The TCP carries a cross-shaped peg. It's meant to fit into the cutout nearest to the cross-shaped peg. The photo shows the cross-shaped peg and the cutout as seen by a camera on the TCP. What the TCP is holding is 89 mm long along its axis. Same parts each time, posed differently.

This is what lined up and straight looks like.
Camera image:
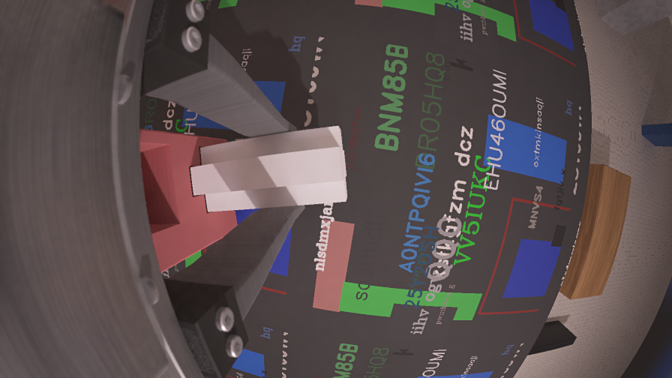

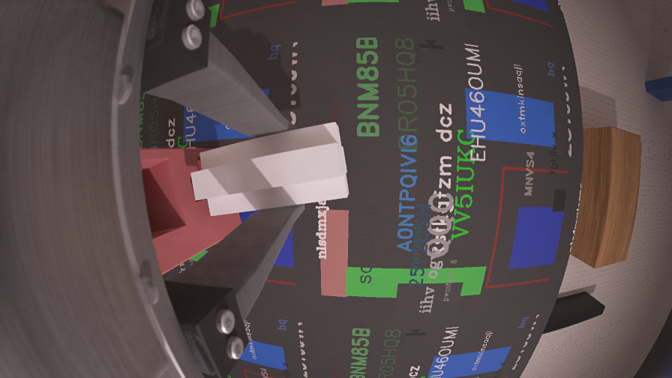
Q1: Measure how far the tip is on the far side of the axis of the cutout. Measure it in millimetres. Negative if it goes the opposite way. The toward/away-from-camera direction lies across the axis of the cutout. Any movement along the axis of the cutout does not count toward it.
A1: -15.6

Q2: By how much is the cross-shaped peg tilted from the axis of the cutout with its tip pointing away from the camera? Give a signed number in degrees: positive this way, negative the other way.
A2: -1.9

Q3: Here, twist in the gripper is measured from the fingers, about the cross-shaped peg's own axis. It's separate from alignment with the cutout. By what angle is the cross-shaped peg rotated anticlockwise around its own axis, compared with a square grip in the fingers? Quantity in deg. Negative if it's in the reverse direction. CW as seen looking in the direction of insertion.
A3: +0.5

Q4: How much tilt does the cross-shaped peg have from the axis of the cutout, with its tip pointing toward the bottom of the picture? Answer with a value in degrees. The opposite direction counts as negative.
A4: -4.2
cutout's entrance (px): (210, 184)
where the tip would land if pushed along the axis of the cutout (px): (197, 187)
